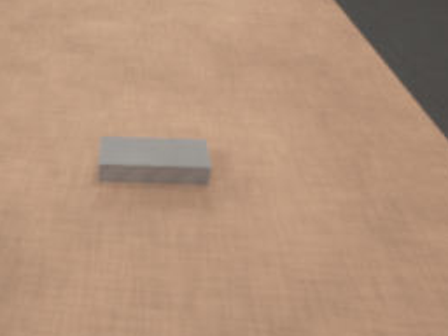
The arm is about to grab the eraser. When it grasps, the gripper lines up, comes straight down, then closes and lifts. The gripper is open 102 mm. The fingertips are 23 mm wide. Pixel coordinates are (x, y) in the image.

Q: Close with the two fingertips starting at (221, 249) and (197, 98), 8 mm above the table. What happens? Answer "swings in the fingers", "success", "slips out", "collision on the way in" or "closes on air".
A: success
